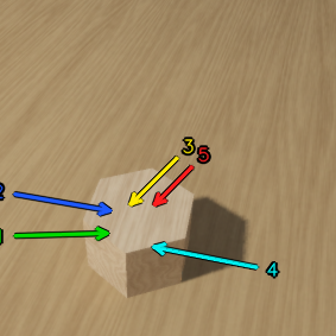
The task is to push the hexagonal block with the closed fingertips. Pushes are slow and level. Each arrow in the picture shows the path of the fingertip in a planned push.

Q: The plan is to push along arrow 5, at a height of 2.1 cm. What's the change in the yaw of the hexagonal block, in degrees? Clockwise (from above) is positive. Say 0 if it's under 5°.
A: 0
